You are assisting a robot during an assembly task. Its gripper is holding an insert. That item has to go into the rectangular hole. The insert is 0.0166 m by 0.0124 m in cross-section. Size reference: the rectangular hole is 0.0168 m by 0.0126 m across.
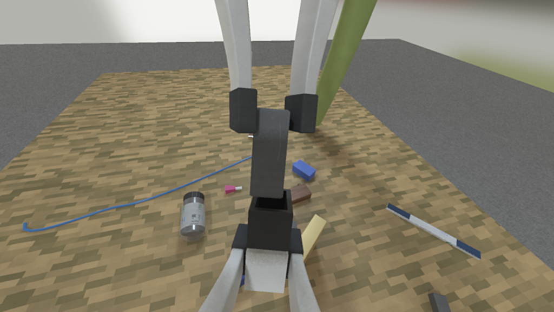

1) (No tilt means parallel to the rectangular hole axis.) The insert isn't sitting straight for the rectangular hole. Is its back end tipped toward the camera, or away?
Away

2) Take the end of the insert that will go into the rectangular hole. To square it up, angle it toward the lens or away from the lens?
Away from the lens

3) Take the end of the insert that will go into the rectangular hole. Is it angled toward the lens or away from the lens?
Toward the lens

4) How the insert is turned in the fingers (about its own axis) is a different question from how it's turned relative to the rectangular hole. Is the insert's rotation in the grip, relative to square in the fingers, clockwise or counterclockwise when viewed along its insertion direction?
Clockwise

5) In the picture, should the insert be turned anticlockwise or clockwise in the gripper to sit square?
anticlockwise

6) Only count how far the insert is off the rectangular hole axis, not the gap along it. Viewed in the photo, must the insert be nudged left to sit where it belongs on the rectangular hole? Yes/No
No

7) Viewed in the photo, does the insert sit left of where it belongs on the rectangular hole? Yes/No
Yes
